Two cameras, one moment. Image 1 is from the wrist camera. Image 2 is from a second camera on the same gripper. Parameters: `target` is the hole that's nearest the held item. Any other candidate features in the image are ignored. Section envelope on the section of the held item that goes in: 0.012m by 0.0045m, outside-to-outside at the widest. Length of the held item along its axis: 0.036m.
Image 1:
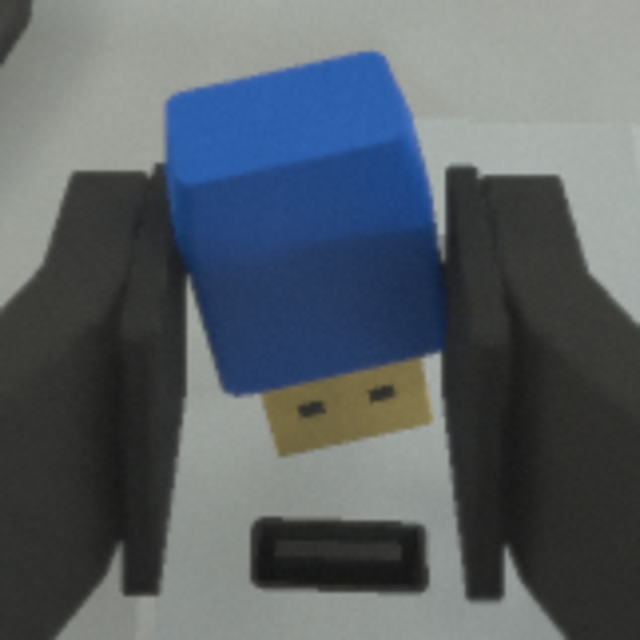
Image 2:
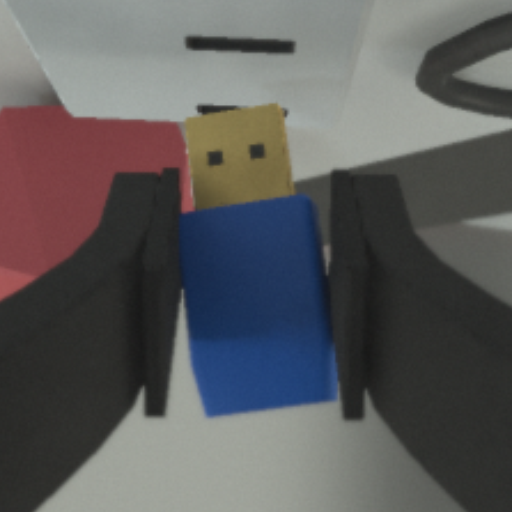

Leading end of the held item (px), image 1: (350, 417)
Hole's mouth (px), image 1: (339, 555)
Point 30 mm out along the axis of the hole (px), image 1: (362, 331)
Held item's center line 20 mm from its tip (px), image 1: (315, 261)
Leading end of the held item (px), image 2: (233, 113)
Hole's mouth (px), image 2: (240, 44)
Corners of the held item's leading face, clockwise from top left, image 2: (183, 117), (277, 101), (283, 109), (191, 124)
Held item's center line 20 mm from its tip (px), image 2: (254, 273)
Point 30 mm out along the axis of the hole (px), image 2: (227, 296)
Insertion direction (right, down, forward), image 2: [0.05, -0.95, 0.30]
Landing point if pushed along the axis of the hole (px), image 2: (236, 62)
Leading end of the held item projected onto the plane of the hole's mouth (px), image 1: (345, 463)
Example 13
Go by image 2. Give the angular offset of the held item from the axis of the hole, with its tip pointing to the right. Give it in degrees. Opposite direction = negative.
-10.1
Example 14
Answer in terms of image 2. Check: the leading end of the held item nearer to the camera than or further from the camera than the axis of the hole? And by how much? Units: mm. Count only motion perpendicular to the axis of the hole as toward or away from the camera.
7.8 mm further
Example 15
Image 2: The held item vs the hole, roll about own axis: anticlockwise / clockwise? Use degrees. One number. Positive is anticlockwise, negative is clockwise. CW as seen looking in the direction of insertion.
10.3
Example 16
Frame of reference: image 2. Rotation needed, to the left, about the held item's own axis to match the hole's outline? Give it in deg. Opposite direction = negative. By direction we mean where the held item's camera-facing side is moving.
-10.3
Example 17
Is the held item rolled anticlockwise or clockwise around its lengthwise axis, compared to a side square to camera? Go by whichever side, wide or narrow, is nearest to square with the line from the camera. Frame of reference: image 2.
Anticlockwise
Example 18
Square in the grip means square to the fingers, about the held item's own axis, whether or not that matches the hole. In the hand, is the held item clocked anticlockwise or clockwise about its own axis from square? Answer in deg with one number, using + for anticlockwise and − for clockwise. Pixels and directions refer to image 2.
10.2
